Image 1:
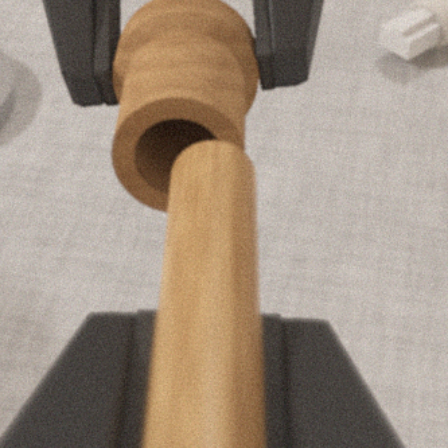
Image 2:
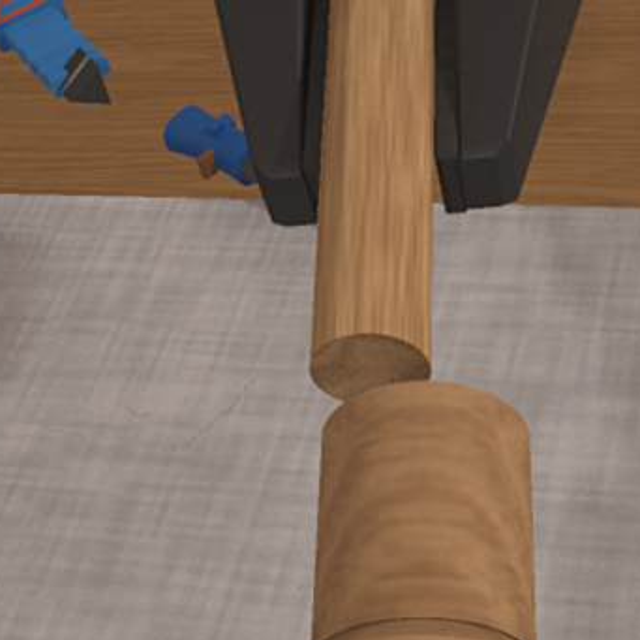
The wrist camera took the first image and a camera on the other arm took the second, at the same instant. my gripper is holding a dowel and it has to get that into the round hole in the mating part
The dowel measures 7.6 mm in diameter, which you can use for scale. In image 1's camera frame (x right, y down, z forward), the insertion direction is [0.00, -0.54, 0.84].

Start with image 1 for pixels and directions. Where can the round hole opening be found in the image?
x=178, y=157

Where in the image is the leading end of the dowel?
x=214, y=177

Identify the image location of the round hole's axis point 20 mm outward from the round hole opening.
x=166, y=286

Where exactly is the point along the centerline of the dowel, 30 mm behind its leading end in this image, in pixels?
x=205, y=414

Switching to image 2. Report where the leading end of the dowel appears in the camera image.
x=370, y=370

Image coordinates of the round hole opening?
x=425, y=442

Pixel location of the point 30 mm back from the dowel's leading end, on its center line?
x=381, y=31

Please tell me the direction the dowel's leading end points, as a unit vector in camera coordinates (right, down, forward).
[-0.01, 0.87, -0.49]

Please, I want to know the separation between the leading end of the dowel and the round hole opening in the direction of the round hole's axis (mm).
5 mm

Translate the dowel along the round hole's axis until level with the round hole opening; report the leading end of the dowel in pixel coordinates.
x=367, y=437

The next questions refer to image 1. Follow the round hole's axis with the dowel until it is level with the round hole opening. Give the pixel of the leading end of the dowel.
x=215, y=150

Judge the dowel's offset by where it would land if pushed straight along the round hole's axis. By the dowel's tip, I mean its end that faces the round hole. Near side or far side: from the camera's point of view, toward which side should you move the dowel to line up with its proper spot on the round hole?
Far side

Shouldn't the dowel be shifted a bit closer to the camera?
No

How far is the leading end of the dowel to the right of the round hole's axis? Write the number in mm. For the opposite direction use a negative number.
3

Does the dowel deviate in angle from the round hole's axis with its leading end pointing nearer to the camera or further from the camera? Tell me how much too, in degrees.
0 degrees

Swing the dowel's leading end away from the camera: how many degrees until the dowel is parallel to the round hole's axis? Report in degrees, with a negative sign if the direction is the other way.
0
